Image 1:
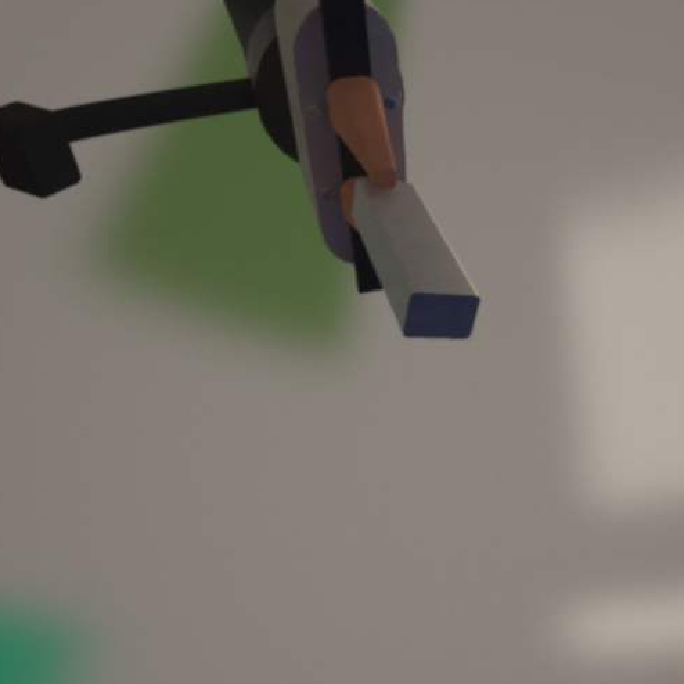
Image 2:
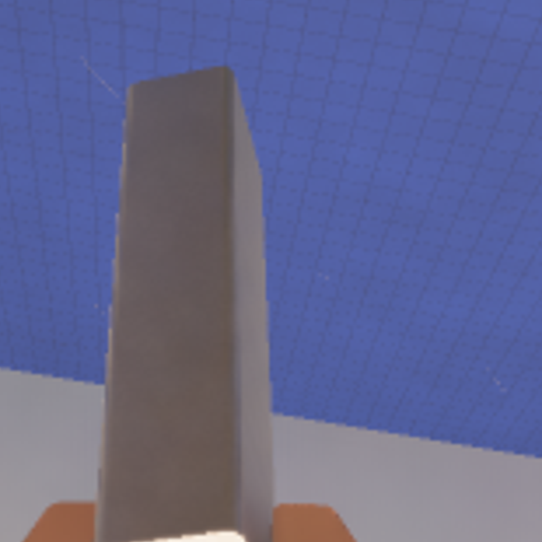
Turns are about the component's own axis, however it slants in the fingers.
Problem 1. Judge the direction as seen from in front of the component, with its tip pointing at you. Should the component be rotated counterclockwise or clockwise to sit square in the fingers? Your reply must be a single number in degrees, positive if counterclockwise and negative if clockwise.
14

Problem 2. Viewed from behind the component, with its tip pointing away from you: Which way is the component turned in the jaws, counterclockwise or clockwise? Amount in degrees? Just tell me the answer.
counterclockwise, 14°

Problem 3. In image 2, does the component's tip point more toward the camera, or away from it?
away

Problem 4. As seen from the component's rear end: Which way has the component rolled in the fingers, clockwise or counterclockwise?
counterclockwise
